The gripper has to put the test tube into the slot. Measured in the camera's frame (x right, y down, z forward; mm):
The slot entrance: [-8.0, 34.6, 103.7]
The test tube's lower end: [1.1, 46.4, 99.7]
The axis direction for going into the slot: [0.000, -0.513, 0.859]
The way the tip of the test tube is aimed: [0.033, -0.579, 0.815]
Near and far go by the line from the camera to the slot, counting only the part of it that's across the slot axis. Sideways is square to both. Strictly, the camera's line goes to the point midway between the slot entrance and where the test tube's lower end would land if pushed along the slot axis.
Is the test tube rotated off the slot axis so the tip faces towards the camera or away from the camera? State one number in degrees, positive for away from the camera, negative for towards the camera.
-5

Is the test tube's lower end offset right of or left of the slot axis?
Right

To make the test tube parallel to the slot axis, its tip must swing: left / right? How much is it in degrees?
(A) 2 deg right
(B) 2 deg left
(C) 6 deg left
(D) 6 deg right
B

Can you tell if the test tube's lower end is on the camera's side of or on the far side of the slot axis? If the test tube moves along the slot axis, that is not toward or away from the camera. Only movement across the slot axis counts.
Far side
